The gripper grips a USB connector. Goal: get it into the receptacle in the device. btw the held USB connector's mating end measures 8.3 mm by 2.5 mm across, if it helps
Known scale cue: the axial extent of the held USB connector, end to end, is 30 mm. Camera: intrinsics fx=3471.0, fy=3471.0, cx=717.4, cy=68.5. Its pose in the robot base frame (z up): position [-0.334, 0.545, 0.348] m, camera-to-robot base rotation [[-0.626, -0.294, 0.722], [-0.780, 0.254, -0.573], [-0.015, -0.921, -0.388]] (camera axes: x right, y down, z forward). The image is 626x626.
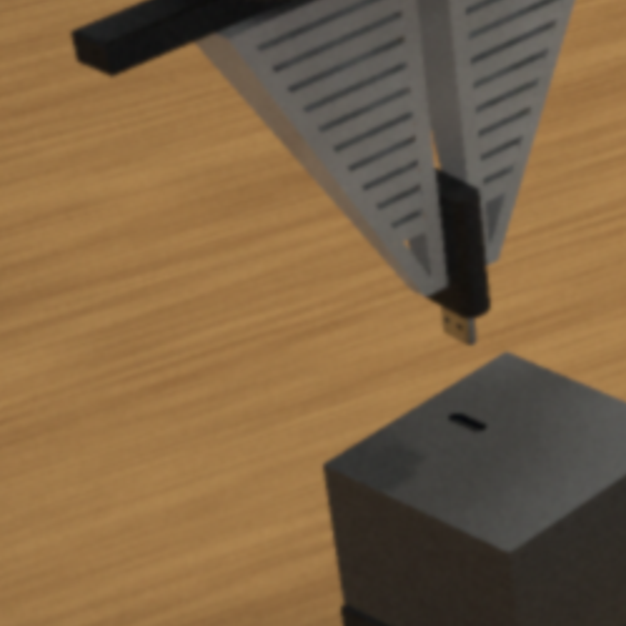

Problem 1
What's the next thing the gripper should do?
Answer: Roll the USB connector 6° counterclockwise, as seen from its tail end. Shift the USB connector 0.7 mm left. Then slide it straight in.

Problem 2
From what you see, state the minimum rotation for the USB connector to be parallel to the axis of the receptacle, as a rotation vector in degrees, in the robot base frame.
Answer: [-1, 0, 0]

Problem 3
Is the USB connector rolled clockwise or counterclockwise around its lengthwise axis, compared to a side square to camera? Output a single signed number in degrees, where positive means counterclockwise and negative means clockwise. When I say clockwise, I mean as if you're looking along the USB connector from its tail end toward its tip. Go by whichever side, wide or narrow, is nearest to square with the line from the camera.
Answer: 35

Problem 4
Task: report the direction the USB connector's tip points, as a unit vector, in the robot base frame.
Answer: [0.01, -0.06, -1.00]

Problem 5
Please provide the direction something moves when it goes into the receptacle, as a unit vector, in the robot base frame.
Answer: [0.01, -0.09, -1.00]
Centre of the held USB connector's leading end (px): (460, 337)
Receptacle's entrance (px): (467, 422)
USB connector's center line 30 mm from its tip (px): (444, 186)
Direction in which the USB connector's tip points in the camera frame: [0.06, 0.90, 0.43]
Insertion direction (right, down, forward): [0.07, 0.89, 0.45]
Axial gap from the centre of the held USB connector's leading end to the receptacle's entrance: 17.8 mm
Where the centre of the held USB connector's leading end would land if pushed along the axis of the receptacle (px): (471, 422)
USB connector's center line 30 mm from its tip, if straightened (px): (441, 187)
